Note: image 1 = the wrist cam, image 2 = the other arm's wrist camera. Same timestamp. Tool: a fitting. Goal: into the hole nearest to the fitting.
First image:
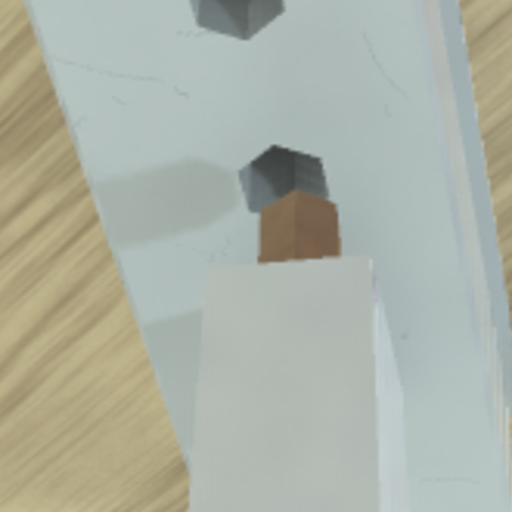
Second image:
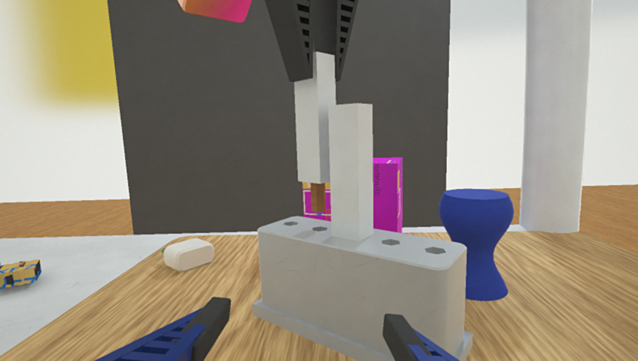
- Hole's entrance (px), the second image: [319, 228]
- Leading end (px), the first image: [300, 223]
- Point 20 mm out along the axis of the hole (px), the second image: [318, 194]
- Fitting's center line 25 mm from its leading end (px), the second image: [317, 167]
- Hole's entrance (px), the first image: [284, 184]
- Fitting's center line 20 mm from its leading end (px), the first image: [299, 353]
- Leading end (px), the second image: [318, 210]

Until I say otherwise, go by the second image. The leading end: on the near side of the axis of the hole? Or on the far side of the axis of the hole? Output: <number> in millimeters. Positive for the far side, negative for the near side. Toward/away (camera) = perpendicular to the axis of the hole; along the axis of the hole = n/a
2.9

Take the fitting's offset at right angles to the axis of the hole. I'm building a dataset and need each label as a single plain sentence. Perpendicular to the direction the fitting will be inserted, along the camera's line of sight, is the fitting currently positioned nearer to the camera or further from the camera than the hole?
It is positioned further from the camera.
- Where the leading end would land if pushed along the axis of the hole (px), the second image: [319, 227]
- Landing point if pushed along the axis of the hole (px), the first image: [301, 166]
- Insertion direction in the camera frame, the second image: [0.03, 0.99, 0.15]

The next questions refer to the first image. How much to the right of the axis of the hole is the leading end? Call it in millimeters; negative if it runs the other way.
1.7

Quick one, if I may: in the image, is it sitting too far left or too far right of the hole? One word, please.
right
